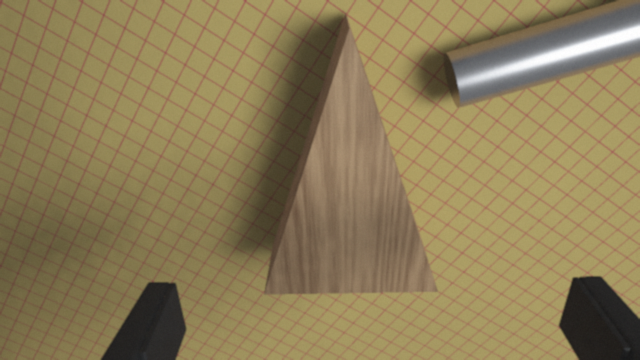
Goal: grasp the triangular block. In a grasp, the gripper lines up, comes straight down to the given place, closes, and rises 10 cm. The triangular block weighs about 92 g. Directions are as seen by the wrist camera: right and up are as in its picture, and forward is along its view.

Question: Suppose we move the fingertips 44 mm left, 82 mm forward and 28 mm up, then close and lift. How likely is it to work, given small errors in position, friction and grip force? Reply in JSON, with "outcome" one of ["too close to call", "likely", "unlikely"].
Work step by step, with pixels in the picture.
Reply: Open fingertips: (140, 196) and (372, 192)
Their height above the table: 8 mm
Way in: a finger hits the triangular block at (382, 207).
Answer: {"outcome": "unlikely"}
